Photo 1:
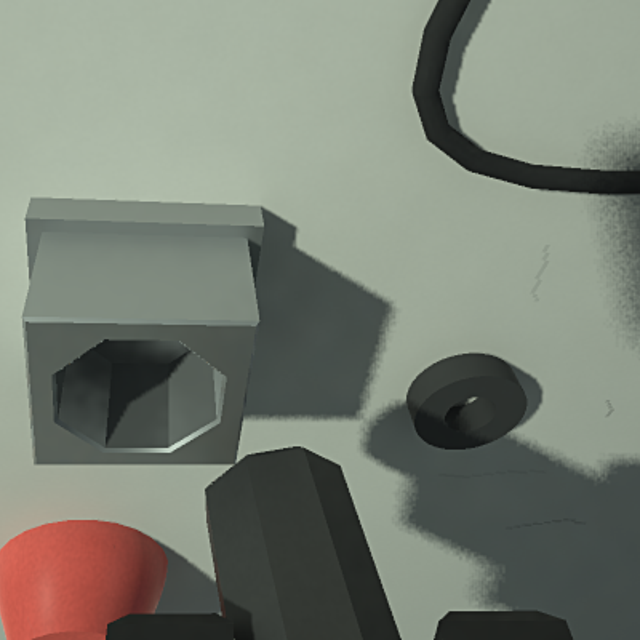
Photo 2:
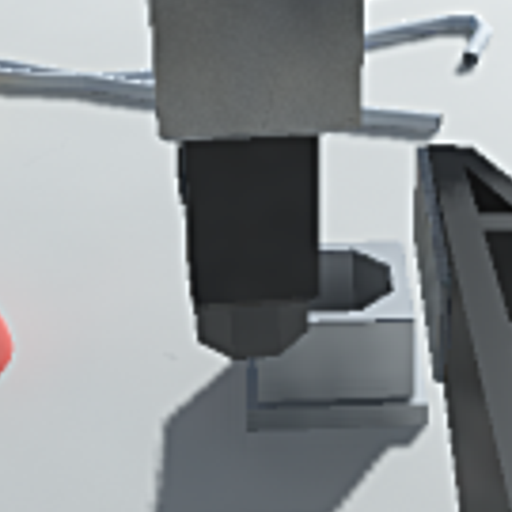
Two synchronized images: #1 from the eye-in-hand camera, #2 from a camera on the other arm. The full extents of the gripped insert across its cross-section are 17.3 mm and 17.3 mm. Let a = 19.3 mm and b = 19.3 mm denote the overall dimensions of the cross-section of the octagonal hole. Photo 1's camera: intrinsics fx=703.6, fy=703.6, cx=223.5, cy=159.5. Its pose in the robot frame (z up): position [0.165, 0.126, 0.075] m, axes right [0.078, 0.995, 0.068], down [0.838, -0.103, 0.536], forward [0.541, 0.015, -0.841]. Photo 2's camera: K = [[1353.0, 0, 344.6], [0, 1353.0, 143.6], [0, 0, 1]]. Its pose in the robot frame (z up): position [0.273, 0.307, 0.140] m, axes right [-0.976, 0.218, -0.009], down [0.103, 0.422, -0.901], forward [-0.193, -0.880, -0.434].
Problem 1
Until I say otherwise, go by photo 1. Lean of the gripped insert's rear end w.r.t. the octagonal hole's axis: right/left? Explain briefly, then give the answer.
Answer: Tip at [271, 486]
10 mm back along its center line: [291, 565]
If it were straight, that would be at [281, 566]
The difference has a component of 9.3 px right
At about 8.53 px/mm, that's 9.3 / 8.53 = 1.1 mm
Its rear end leans asin(1.1 / 10) = 6° that way, so its tip points left
Final answer: Right
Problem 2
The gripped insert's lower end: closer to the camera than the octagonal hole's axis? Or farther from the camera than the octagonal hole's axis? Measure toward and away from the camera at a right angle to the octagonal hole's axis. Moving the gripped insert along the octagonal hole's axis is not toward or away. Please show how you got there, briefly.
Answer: Photo 1: tip at [271, 486], octagonal hole at [139, 400]
Photo 2: tip at [251, 326], octagonal hole at [332, 279]
Let g be the gap along the axis, d the offset away from photo 1's camera, and s the offset to the right in photo 1
s ≈ 15.7 mm
In photo 1 it looks 10.5 mm out along the axis: 0.78 g + 0.62 d - 0.07 s = 10.5
In photo 2 it looks -12.8 mm across the axis (right is positive): -0.99 d + 0.15 s = -12.8
Solving: g = 2.7 mm, d = 15.3 mm
Final answer: Farther
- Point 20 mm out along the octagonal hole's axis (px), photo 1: [132, 573]
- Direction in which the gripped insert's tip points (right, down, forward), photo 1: [-0.18, -0.54, 0.82]
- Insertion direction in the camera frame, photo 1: [-0.07, -0.54, 0.84]
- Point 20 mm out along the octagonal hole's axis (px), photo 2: [331, 174]
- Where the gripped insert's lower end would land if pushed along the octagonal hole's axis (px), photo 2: [252, 340]
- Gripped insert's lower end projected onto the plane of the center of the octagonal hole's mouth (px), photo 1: [268, 468]
